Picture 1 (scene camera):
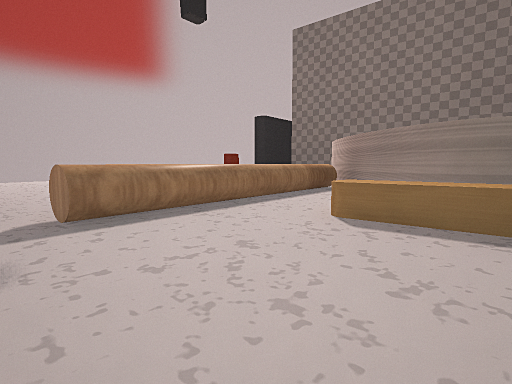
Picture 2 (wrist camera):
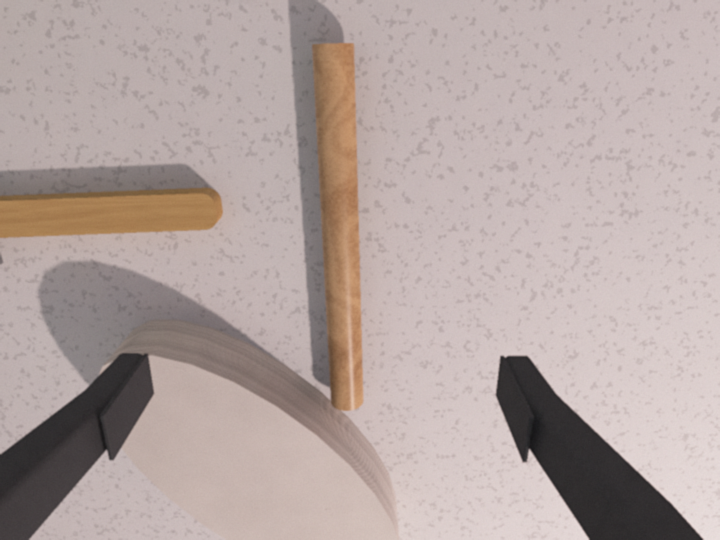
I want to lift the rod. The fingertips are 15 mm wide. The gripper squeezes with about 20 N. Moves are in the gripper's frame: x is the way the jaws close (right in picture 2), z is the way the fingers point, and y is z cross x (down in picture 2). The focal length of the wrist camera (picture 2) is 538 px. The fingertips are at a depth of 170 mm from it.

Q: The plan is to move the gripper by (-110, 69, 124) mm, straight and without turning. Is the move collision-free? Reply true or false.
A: false
